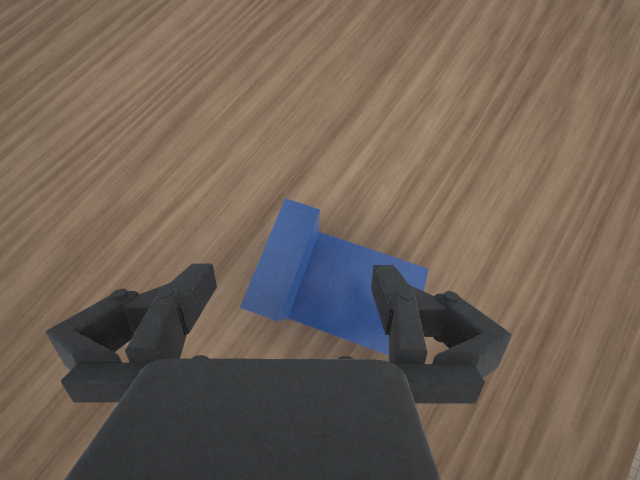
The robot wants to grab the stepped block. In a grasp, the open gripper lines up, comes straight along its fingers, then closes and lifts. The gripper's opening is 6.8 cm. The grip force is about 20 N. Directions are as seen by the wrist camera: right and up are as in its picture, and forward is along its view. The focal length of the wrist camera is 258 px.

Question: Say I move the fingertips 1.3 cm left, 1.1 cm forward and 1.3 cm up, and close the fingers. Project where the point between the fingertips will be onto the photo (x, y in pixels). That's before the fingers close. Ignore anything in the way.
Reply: (269, 244)

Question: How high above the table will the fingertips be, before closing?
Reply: 4.4 cm

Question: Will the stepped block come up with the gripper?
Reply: Yes.

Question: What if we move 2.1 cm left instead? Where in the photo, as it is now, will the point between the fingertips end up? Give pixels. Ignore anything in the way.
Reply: (245, 276)

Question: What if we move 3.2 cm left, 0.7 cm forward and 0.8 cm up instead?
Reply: (225, 256)

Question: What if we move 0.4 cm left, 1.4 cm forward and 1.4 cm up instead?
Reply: (288, 242)

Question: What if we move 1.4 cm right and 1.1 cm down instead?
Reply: (325, 301)

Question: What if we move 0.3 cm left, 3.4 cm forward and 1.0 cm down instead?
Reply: (295, 286)

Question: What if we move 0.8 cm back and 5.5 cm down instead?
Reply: (291, 415)

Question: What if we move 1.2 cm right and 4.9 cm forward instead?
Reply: (320, 265)
